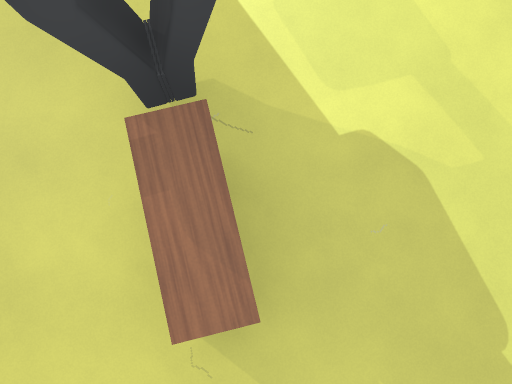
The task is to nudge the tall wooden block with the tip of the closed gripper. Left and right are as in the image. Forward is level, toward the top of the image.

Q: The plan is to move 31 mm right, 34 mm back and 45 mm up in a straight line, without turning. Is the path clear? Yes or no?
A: No
